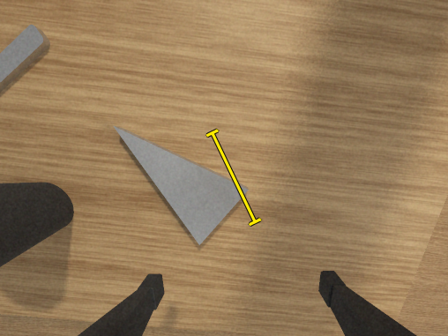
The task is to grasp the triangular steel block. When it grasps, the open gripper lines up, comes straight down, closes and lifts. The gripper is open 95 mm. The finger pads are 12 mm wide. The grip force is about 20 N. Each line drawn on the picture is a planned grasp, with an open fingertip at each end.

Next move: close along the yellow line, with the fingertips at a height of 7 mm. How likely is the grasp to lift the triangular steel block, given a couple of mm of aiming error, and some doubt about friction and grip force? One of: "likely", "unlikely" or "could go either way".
unlikely
